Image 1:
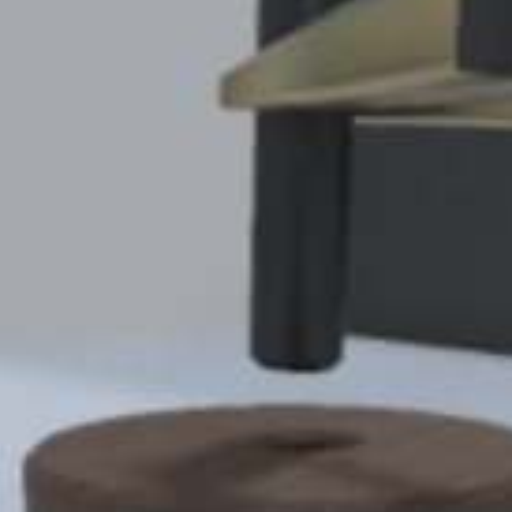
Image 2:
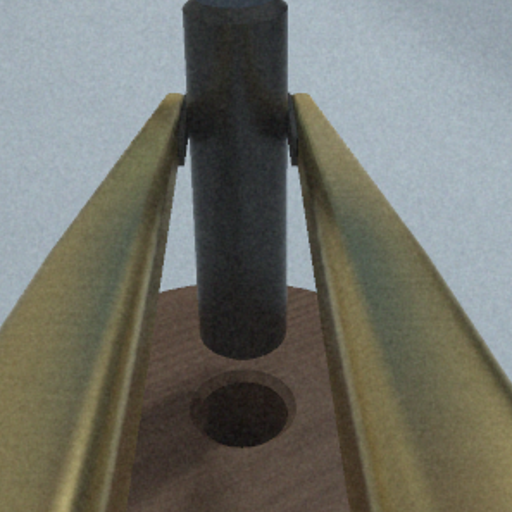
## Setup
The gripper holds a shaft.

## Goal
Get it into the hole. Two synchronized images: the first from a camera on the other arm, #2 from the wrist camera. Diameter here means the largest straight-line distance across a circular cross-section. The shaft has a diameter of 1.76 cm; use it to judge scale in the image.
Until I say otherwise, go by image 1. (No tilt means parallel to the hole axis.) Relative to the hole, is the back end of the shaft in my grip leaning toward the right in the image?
Yes
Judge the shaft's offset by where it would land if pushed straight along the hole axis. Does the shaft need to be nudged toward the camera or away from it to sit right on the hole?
Toward it
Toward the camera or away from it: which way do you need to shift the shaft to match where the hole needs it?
Toward
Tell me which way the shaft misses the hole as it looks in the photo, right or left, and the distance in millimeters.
Left, 2.3 millimeters
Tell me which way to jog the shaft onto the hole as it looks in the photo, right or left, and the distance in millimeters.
Right, 2.3 millimeters
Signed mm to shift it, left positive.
-2.3 mm
